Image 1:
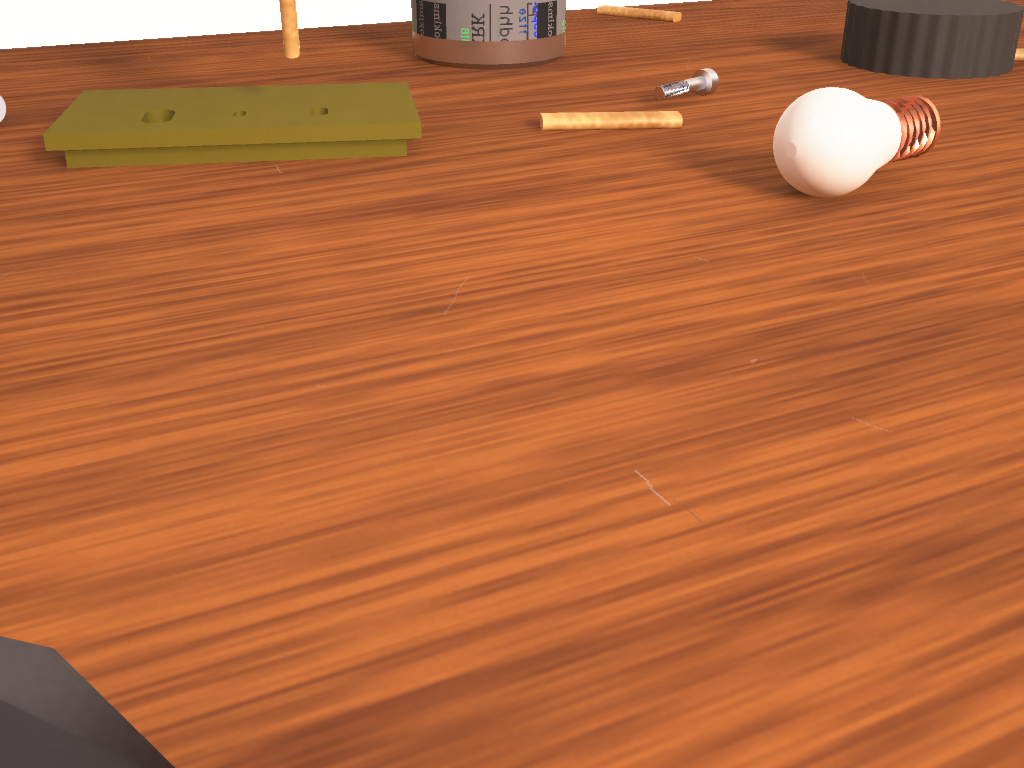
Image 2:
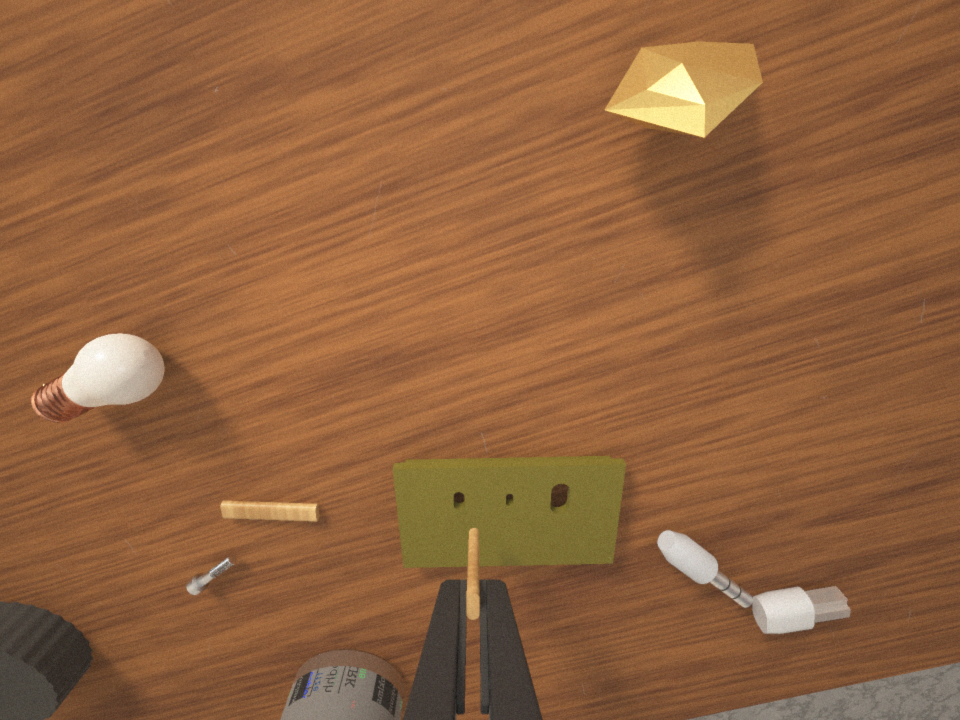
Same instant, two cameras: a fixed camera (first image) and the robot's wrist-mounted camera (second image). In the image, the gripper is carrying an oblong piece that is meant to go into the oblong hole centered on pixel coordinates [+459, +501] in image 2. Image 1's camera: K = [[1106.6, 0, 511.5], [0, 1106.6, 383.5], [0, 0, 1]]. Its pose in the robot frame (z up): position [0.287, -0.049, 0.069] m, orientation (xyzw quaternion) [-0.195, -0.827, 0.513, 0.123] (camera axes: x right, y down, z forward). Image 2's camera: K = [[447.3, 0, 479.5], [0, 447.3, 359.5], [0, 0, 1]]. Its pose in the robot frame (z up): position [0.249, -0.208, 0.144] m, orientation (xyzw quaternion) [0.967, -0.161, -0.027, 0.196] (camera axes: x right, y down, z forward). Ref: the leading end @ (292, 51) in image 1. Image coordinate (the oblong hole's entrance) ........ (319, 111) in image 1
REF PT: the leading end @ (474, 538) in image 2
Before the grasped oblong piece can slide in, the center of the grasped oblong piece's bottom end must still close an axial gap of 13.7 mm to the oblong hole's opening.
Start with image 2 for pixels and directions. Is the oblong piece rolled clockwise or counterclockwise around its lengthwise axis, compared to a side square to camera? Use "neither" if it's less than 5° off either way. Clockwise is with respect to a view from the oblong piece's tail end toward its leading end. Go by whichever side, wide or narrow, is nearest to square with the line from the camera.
neither
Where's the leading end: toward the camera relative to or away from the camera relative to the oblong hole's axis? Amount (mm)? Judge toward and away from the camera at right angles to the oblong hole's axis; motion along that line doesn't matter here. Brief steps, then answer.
Image 2: leading end at (474, 538), oblong hole at (459, 501)
Image 1: leading end at (292, 51), oblong hole at (319, 111)
Let g be the gap along the axis, d the offset away from image 2's camera, and s the offset to the right in image 2
s ≈ 5.8 mm
In image 2 it looks 12.5 mm out along the axis: 0.65 g + 0.76 d - 0.02 s = 12.5
In image 1 it looks 14.5 mm out along the axis: 0.98 g + 0.21 d + 0.01 s = 14.5
Solving: g = 13.7 mm, d = 4.9 mm
Final answer: away, 4.9 mm
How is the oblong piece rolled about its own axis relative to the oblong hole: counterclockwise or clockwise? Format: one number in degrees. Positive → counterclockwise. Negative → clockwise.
-1
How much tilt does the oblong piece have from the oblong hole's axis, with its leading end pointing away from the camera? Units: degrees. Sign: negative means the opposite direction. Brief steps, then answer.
Leading end at (474, 538)
30 mm back along its center line: (473, 590)
If it were straight, that would be at (473, 615)
The difference has a component of 21.0 px toward the camera
At about 2.44 px/mm, that's 21.0 / 2.44 = 8.6 mm
Its tail end leans asin(8.6 / 30) = 17° that way, so its leading end points away from the camera
Final answer: 17
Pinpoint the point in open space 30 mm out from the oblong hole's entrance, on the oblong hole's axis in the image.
(456, 565)
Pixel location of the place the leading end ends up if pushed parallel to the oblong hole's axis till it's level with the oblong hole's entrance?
(474, 511)
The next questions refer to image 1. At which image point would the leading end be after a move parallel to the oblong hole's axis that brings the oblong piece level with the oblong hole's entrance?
(296, 107)
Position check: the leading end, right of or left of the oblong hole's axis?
left
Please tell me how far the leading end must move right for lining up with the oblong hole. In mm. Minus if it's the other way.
5.5
